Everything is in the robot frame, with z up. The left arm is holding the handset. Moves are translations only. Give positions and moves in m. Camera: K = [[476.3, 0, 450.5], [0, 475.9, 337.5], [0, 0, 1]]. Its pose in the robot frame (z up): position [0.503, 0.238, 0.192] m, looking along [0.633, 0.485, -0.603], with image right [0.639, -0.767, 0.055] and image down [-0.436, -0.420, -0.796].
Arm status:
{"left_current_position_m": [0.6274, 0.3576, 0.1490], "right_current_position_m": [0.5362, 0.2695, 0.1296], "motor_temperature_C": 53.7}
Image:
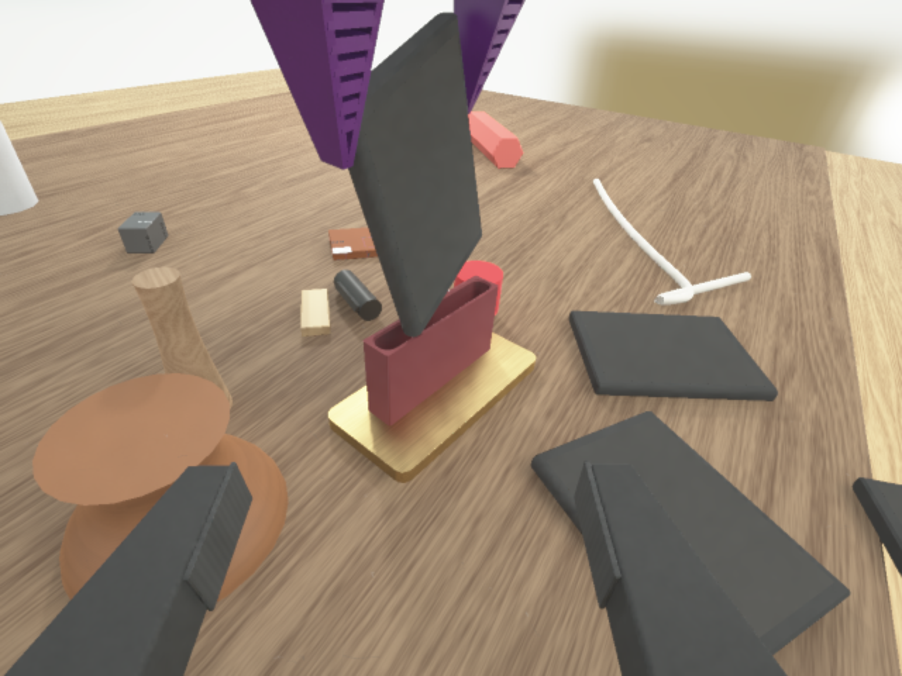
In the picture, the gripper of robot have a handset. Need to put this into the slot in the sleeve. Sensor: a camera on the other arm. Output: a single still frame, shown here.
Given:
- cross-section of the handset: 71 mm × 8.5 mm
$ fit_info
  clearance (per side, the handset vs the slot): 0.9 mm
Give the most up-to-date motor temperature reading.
53.7 C
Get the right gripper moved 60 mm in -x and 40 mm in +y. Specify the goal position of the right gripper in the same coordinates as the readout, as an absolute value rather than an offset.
[0.4762, 0.3095, 0.1296]
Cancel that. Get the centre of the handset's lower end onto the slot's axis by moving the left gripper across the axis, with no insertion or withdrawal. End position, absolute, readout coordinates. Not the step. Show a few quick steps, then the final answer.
Now at [0.6274, 0.3576, 0.1490]
Move by [-0.0084, -0.0025, 0.0000]
x: 0.6274 - 0.0084 = 0.6190
y: 0.3576 - 0.0025 = 0.3551
z: 0.1490 + 0.0000 = 0.1490
Answer: [0.6190, 0.3551, 0.1490]
